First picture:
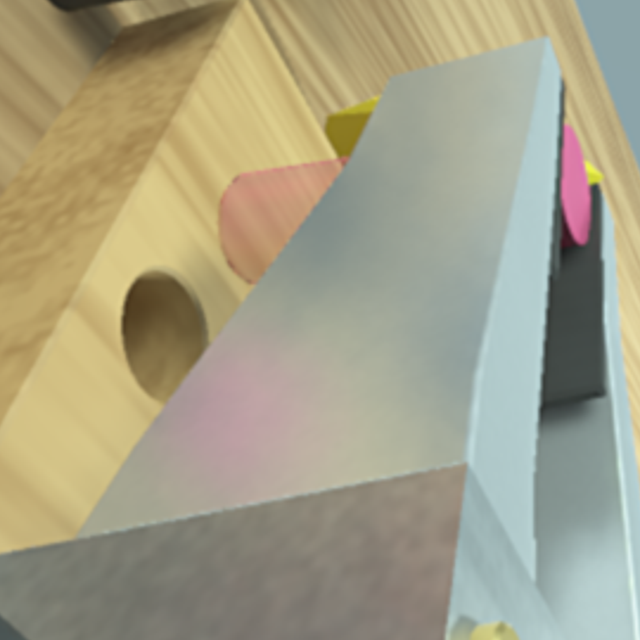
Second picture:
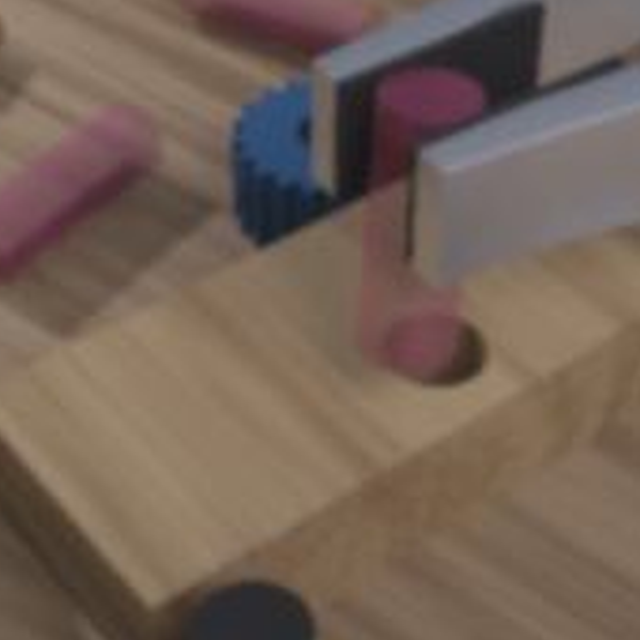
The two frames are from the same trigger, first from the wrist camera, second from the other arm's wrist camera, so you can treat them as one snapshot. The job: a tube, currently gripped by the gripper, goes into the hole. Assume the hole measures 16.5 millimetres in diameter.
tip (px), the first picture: [247, 229]
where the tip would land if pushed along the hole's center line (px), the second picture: [402, 396]
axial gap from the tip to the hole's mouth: 10 mm
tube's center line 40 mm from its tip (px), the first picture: [546, 188]

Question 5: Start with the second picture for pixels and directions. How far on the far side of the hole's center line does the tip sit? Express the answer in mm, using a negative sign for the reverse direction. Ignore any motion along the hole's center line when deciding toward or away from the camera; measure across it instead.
-11

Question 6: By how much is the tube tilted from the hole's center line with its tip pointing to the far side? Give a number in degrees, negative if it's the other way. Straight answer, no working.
-5

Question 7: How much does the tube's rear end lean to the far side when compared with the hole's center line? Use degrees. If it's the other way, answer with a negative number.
5
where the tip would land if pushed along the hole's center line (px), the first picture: [175, 246]
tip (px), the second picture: [404, 347]
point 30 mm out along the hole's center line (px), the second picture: [444, 199]

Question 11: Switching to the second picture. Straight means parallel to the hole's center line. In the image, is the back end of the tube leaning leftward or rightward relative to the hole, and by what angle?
Rightward, 3°
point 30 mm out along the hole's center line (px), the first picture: [393, 283]
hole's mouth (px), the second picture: [436, 348]
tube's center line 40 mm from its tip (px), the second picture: [429, 117]
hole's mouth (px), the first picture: [168, 334]
